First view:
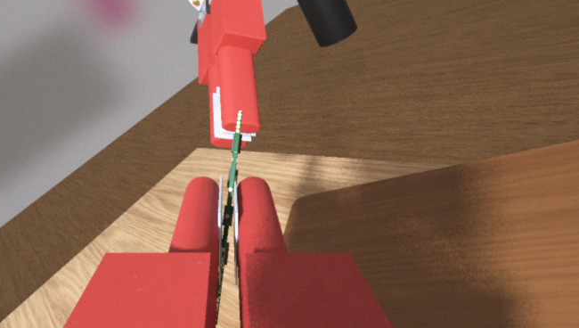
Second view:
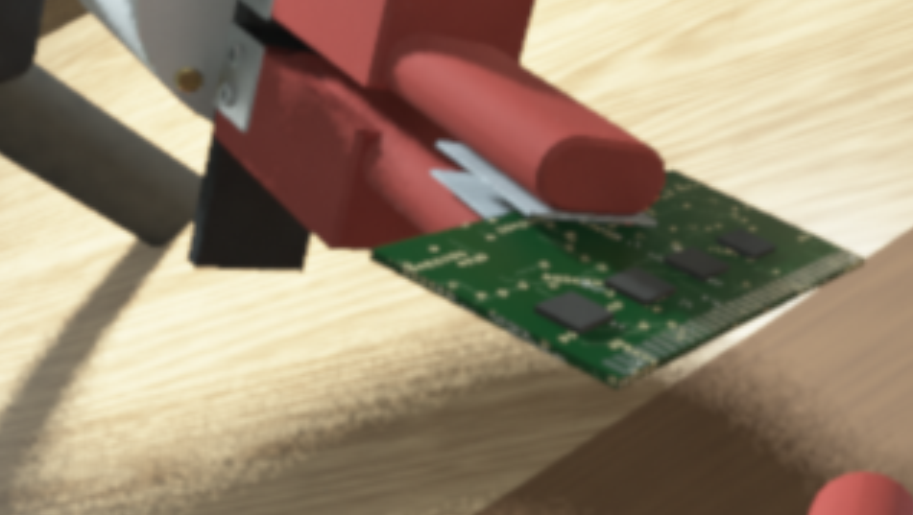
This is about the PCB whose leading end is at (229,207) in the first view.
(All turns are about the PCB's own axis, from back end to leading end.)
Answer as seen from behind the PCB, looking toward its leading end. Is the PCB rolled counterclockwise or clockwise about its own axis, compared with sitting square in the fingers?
clockwise
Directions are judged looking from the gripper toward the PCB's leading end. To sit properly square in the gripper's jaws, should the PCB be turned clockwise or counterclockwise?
counterclockwise
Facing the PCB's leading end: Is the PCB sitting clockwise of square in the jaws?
no
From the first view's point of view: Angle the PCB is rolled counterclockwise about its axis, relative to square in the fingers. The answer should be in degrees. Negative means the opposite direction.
-7
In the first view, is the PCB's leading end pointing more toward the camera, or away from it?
away
